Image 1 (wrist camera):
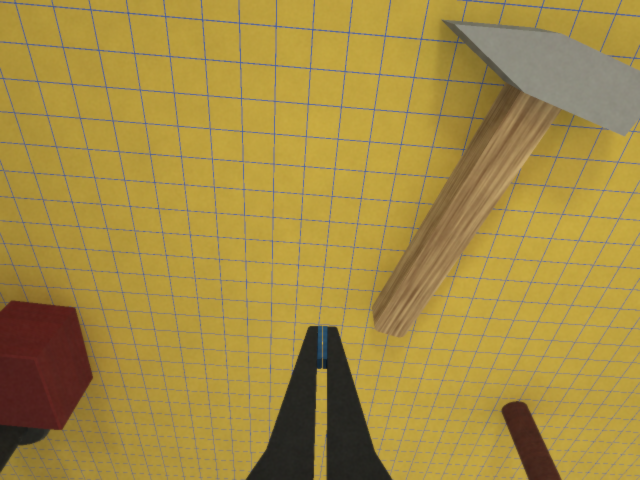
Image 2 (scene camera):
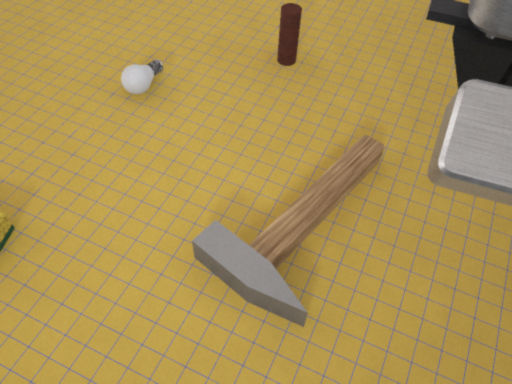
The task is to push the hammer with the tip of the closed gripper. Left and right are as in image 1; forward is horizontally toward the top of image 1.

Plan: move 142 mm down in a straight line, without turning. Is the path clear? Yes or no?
Yes
